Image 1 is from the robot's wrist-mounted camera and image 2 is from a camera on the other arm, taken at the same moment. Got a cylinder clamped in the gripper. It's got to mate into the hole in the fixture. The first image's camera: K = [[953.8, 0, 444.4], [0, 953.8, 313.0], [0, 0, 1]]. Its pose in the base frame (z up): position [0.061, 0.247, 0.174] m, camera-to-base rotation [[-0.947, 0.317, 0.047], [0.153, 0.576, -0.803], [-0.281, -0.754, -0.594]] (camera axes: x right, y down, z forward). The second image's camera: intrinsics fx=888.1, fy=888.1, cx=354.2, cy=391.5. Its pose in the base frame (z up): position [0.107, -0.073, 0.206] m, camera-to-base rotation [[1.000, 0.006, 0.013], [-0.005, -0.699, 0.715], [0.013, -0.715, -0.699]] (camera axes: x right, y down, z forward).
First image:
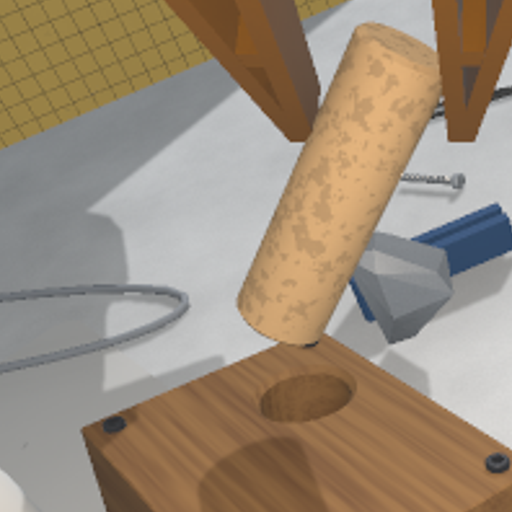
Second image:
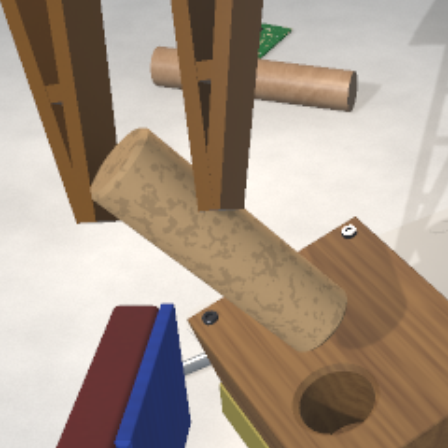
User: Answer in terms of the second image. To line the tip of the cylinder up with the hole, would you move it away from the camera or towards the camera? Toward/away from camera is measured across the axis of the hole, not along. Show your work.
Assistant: The second image: tip at [321, 321], hole at [335, 398]
The first image: tip at [278, 319], hole at [304, 392]
Let g be the gap along the axis, d the offset away from the second image's camera, and s the offset to the right in the second image
s ≈ 3.5 mm
In the second image it looks 18.3 mm out along the axis: 0.63 g + 0.78 d - 0.01 s = 18.3
In the first image it looks 15.2 mm out along the axis: 0.85 g - 0.52 d - 0.09 s = 15.2
Solving: g = 21.8 mm, d = 5.9 mm
=> Towards
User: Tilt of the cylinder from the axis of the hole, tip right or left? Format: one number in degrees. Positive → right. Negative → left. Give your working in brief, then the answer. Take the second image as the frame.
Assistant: Tip at [321, 321]
50 mm back along its center line: [154, 191]
If it were straight, that would be at [260, 153]
The difference has a component of 115.0 px left
At about 4.96 px/mm, that's 115.0 / 4.96 = 23.2 mm
Its tail end leans asin(23.2 / 50) = 28° that way, so its tip points right
=> 28
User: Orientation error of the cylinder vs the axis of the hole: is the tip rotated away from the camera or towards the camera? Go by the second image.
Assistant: Towards
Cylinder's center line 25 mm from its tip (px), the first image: [327, 215]
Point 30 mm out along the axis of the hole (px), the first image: [282, 266]
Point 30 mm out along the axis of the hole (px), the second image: [305, 321]
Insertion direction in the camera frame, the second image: [0.21, 0.59, 0.78]
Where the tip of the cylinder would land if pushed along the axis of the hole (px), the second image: [342, 377]
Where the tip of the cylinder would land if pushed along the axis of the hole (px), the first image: [295, 410]
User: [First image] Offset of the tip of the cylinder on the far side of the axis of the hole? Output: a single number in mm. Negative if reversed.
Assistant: -6.4
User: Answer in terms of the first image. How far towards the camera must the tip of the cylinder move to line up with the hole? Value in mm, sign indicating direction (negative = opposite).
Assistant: -6.4
